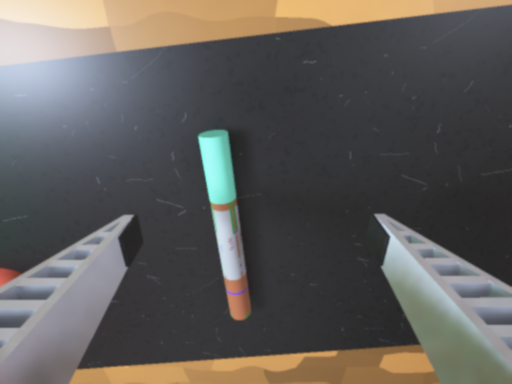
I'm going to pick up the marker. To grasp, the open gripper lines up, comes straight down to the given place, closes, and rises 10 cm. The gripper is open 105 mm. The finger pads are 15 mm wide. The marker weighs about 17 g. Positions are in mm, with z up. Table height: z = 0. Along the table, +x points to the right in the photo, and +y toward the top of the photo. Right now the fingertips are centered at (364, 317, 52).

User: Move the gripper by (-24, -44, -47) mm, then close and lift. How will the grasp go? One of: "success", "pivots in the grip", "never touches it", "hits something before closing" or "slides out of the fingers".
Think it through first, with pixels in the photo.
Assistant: Open fingertips: (142, 243) and (296, 242)
Their height above the table: 5 mm
Way in: clear.
The fingers overlap it by 11 mm from their tips.
Width at the pads: 15 mm
Once gripped, the pads press on it head-on.
Weight: about 17 g
Center of mass: (229, 237), 7 mm horizontally from the middle of where it's gripped
The pads can hold that.
Answer: success

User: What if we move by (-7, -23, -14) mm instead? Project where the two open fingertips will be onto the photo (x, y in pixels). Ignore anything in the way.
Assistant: (145, 249) and (337, 248)

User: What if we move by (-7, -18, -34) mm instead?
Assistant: (154, 222) and (329, 222)

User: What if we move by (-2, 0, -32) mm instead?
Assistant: (158, 197) and (344, 196)
